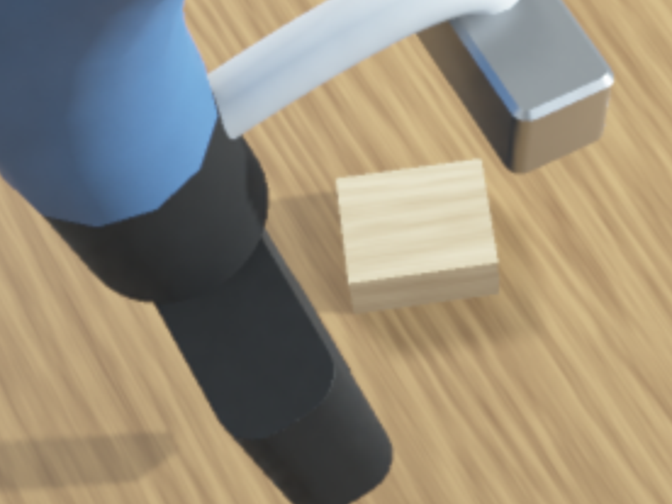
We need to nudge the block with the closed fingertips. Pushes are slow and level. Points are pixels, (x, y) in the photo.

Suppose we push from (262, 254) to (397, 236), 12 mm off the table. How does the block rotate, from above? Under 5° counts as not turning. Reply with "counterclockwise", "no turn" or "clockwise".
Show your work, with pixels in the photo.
In the photo, it goes mostly right.
The center of mass is at (417, 236).
The push's line passes through the center of mass.
Pushing right, through the center of mass, slides it with almost no turn.
Answer: no turn
